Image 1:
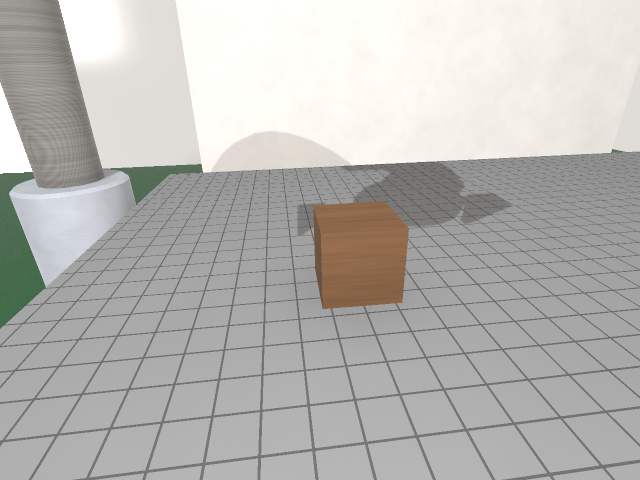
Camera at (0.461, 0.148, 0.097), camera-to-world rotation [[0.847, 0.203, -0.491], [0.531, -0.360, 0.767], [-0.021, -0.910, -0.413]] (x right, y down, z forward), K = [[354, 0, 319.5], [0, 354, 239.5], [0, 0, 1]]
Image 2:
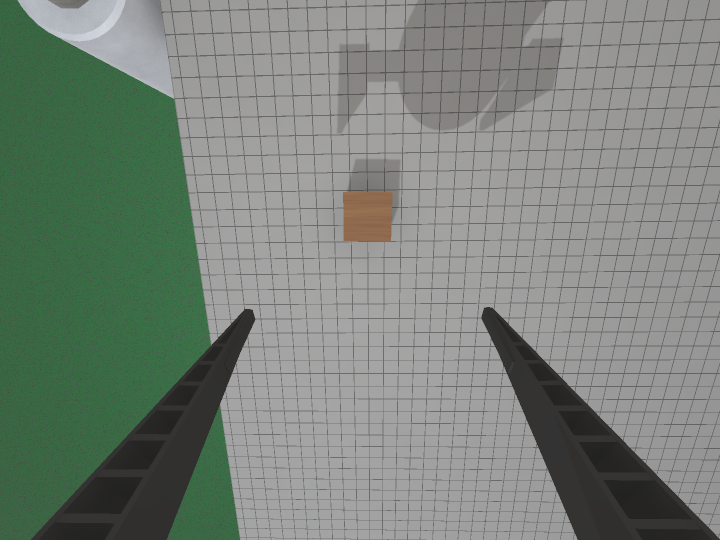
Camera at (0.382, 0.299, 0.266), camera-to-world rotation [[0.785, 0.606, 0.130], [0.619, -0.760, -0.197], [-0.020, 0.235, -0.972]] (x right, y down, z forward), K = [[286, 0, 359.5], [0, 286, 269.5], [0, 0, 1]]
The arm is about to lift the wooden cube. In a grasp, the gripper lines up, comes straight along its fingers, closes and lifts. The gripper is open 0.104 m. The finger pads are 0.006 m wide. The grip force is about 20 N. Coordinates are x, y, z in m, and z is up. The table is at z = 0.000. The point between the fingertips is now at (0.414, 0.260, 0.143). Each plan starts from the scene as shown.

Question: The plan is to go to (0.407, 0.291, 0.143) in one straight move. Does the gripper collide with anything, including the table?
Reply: No

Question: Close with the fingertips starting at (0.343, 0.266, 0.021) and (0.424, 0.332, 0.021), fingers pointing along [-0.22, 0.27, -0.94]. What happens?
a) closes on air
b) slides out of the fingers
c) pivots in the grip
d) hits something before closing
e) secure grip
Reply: e

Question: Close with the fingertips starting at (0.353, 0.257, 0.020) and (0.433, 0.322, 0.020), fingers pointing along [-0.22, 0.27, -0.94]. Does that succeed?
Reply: Yes

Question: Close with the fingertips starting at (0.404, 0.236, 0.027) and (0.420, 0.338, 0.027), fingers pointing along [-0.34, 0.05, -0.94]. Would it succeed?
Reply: No.

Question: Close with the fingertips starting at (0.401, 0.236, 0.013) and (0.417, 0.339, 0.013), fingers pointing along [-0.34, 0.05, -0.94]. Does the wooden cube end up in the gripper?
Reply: No

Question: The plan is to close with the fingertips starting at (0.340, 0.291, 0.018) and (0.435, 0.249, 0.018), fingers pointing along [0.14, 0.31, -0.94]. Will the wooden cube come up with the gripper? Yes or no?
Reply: No

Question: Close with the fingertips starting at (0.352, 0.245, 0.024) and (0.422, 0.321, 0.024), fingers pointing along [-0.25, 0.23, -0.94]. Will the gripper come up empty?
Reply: No
